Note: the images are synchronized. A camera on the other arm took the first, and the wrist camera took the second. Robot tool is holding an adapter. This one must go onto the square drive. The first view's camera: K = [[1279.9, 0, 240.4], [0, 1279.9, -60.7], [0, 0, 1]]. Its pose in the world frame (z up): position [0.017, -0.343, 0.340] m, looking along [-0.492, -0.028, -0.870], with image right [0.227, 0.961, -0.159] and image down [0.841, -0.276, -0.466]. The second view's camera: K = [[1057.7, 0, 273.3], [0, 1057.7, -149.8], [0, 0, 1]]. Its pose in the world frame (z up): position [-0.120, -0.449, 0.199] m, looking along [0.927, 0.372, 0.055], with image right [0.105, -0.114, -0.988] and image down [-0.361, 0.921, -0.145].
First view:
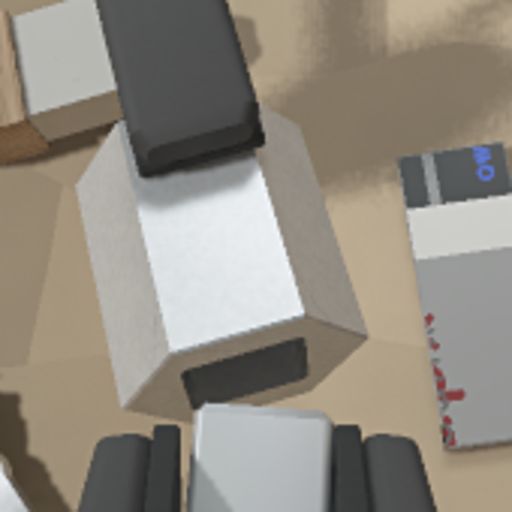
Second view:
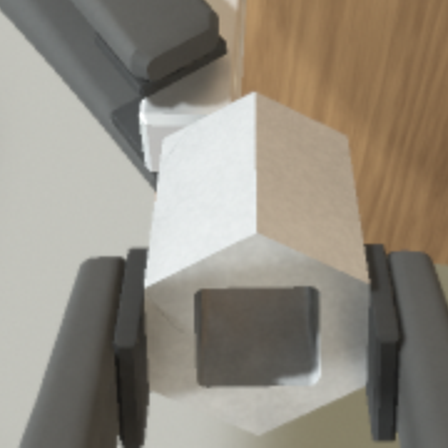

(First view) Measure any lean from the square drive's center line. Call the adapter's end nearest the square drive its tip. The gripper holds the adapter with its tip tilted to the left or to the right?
The tip is tilted to the right.
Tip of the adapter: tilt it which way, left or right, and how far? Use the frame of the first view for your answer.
19° to the left
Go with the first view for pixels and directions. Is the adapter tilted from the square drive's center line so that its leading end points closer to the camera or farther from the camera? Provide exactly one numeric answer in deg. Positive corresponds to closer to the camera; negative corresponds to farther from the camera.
5
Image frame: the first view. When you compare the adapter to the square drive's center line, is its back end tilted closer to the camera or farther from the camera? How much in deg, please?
5° farther
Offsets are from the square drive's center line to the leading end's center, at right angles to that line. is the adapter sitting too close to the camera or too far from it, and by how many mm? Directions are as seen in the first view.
too far from the camera, 10 mm
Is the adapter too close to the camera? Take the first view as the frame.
No.
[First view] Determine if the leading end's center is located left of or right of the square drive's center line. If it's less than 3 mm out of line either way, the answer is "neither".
neither
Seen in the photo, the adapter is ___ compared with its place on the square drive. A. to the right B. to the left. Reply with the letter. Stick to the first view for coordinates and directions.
B
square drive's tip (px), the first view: (267, 421)
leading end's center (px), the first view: (247, 374)
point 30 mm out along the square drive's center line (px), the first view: (287, 132)
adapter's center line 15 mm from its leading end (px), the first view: (212, 244)
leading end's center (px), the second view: (255, 180)
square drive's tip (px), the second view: (188, 149)
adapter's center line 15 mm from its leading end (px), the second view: (256, 262)
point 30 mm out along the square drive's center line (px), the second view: (164, 373)
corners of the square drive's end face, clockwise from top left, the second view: (145, 124), (226, 126), (228, 173), (151, 172)
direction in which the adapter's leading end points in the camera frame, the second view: [-0.02, -0.33, 0.94]
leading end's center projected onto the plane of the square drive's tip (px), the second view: (257, 137)
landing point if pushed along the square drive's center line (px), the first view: (241, 442)
